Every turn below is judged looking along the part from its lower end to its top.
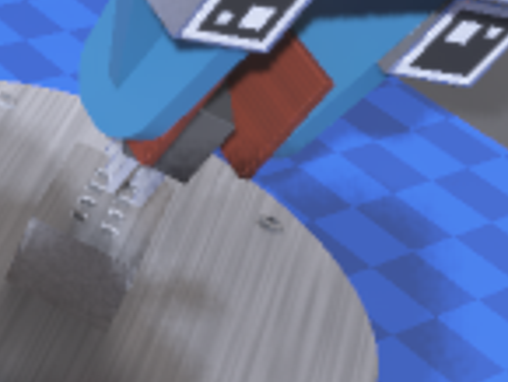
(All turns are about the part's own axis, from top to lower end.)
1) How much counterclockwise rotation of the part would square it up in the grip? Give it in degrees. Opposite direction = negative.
-28
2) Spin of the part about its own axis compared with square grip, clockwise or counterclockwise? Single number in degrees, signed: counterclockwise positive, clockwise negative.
28
